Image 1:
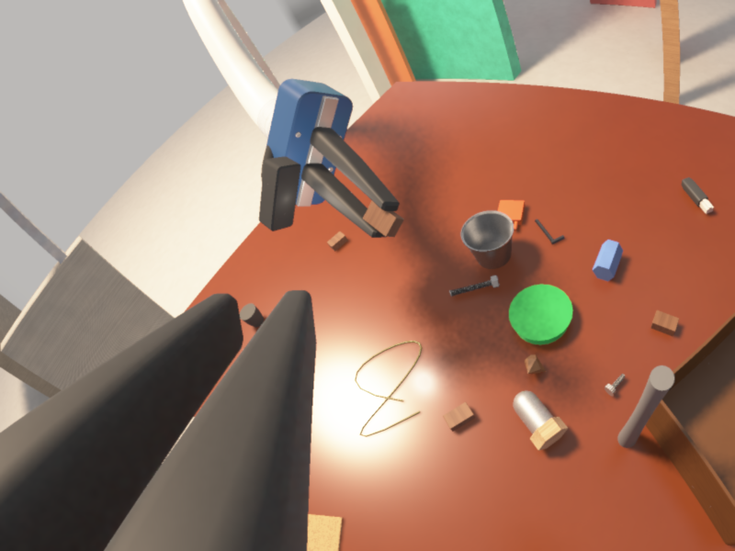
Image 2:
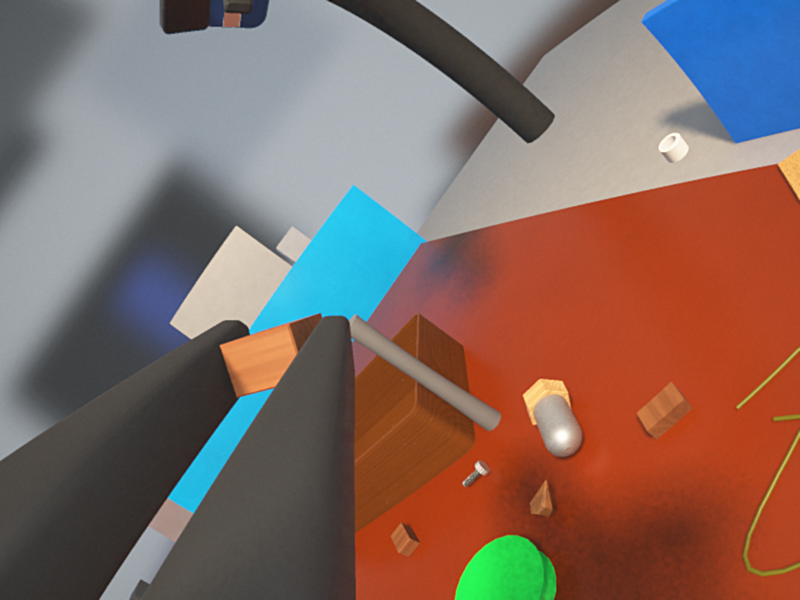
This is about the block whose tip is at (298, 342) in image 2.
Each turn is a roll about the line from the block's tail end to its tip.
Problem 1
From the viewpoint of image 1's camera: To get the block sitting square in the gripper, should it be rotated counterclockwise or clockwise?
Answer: Counterclockwise
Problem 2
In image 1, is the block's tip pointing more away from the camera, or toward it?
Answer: Toward
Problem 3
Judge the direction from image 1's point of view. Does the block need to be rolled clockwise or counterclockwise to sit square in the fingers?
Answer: Counterclockwise
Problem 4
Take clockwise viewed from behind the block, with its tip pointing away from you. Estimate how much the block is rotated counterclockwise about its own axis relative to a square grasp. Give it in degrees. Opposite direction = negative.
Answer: 14
